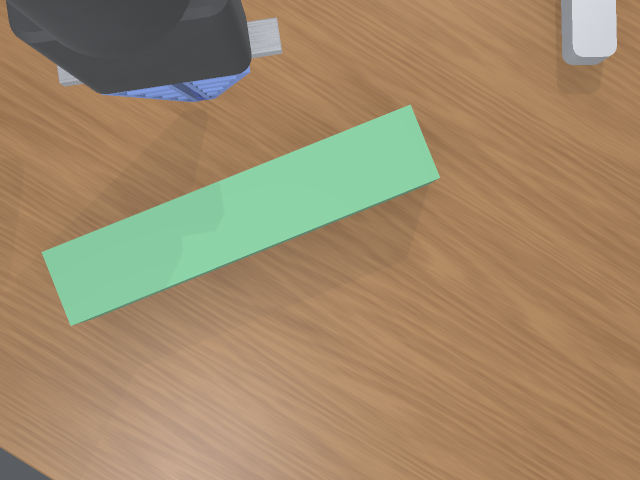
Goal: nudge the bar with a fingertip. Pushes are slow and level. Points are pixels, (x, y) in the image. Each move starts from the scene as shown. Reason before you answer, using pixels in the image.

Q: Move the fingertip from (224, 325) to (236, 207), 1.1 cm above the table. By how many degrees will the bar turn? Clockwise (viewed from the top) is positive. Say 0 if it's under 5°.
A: Center of mass: (244, 216)
Looking along the push, its line passes 0.5 cm left of the center of mass.
Pushing on the left turns it clockwise.
Answer: 13

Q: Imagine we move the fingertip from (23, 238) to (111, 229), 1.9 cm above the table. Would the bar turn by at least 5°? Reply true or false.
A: Center of mass: (244, 216)
The line of the push goes through the center of mass.
That leaves almost no lever to turn it.
Answer: false

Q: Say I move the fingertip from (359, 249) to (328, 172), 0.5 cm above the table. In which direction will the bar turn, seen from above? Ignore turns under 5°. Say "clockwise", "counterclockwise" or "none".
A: Center of mass: (244, 216)
Looking along the push, its line passes 4.8 cm right of the center of mass.
Pushing on the right turns it counterclockwise.
Answer: counterclockwise

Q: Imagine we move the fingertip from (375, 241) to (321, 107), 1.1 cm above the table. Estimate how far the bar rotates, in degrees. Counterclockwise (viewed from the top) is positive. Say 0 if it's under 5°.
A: Center of mass: (244, 216)
Looking along the push, its line passes 5.7 cm right of the center of mass.
Pushing on the right turns it counterclockwise.
Answer: 33

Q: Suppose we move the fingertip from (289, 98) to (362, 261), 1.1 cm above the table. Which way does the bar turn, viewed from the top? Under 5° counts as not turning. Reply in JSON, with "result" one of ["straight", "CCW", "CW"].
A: Center of mass: (244, 216)
Looking along the push, its line passes 4.5 cm left of the center of mass.
Pushing on the left turns it clockwise.
Answer: {"result": "CW"}

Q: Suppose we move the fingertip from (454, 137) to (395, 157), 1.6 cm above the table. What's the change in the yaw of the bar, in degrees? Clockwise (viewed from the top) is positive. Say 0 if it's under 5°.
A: Center of mass: (244, 216)
Looking along the push, its line passes 0.3 cm right of the center of mass.
That leaves almost no lever to turn it.
Answer: 0
